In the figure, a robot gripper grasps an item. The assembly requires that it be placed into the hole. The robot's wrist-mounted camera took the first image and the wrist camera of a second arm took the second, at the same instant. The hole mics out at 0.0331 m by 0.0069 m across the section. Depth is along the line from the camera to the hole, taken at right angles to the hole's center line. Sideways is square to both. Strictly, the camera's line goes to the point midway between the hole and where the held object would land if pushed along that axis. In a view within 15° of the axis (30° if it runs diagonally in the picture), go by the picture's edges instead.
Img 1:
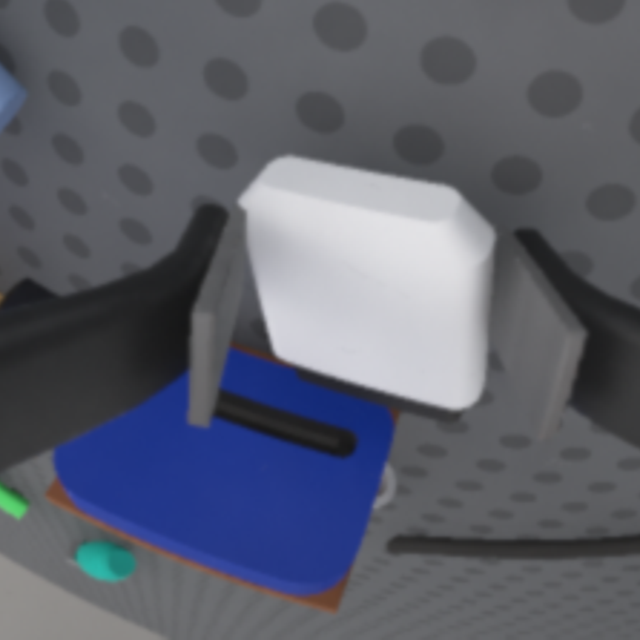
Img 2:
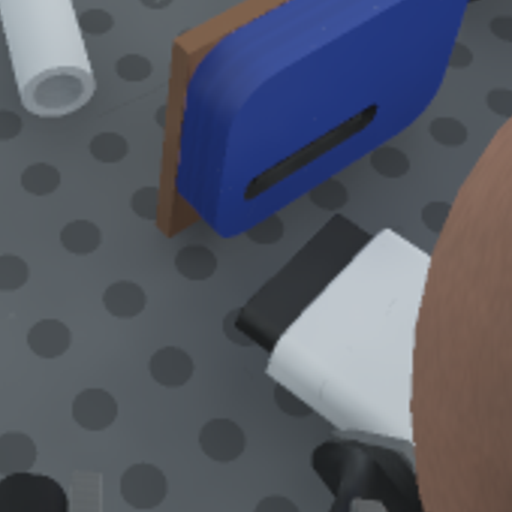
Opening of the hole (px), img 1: [274, 422]
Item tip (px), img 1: [378, 390]
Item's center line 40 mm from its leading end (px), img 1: [361, 239]
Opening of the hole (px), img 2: [312, 151]
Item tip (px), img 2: [288, 267]
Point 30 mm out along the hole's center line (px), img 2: [431, 264]
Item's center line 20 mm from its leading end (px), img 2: [384, 336]
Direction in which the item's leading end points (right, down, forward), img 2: [-0.76, -0.50, 0.42]
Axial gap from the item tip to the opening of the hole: 13.5 mm
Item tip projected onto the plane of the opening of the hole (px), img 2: [238, 215]
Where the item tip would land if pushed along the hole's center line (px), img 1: [367, 421]

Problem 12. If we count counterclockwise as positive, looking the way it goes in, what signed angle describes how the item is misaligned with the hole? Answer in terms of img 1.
-9°

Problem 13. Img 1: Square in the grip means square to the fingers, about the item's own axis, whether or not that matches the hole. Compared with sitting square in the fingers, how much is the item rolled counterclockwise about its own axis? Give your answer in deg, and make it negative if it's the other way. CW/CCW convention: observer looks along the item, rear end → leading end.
-24

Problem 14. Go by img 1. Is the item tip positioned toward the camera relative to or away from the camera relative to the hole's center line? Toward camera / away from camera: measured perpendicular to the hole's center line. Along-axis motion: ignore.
Away

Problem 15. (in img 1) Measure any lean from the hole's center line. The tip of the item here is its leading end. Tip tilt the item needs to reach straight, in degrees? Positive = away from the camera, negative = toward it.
+3°

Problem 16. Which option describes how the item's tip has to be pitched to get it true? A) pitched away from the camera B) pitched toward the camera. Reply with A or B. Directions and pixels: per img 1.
A
